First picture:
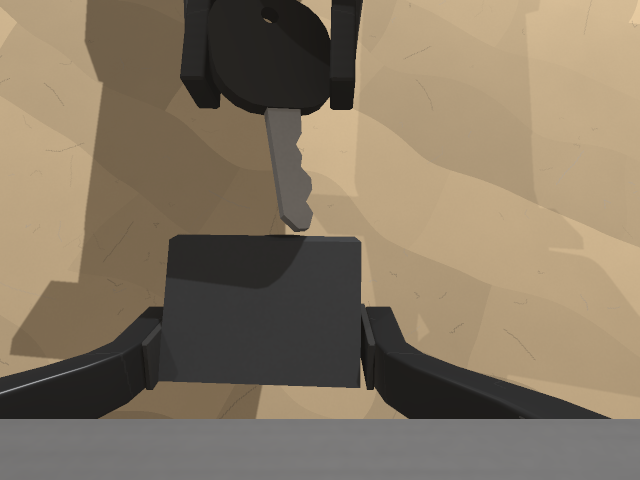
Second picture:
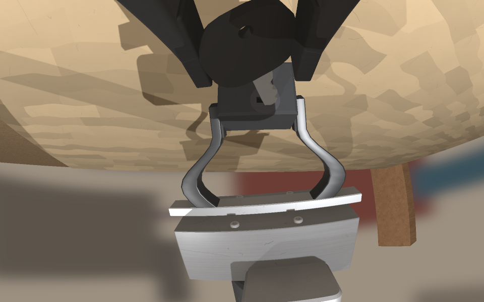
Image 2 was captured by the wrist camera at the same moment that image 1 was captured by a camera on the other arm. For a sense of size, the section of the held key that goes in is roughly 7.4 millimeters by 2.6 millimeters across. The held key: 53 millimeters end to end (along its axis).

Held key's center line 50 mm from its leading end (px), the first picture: (266, 10)
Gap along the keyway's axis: 1.9 mm
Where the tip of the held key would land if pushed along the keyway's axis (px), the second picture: (271, 102)
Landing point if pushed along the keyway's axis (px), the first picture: (301, 239)
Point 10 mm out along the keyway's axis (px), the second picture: (265, 89)
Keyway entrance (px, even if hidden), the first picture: (288, 240)
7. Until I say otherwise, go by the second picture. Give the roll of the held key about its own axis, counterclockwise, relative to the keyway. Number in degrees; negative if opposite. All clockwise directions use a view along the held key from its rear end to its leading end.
+26
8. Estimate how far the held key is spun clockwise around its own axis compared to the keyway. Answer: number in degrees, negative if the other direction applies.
-26
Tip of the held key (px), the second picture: (272, 101)
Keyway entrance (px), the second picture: (265, 99)
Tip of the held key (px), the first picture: (301, 230)
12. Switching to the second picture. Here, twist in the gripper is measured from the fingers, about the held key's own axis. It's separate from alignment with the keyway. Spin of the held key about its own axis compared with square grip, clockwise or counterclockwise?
Counterclockwise
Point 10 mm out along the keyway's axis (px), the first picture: (290, 192)
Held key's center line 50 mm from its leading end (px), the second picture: (239, 21)
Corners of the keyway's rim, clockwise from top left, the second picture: (256, 96), (273, 96), (273, 102), (256, 102)
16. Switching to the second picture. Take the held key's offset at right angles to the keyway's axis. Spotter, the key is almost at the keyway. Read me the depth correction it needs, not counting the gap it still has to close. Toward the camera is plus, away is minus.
-1.2 mm
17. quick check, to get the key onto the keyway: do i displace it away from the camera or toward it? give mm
away from the camera, 1.2 mm
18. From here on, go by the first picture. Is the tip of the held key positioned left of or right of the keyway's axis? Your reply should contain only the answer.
Right
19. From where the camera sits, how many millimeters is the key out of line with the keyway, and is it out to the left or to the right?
2.6 mm, to the right
